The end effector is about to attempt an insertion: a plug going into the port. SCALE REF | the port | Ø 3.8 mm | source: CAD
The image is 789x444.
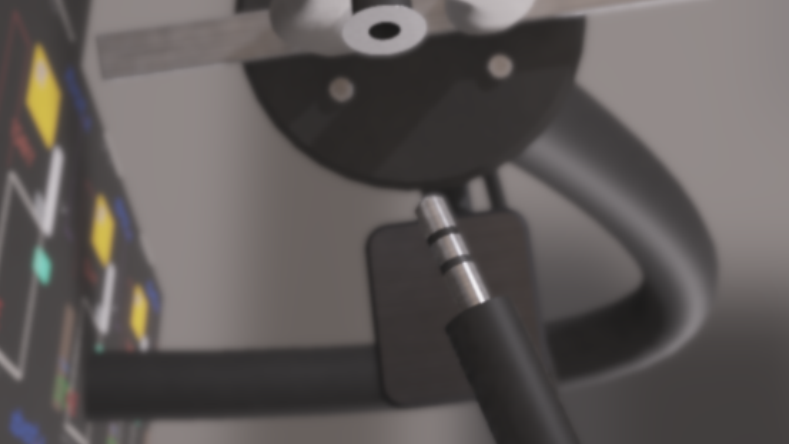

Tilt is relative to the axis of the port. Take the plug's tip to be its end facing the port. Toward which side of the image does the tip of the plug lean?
Left
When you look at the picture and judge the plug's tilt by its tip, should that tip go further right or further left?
The tip should go further right.
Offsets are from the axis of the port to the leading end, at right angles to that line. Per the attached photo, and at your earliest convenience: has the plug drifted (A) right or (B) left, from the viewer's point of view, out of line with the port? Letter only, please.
A
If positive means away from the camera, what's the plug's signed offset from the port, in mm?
+5 mm
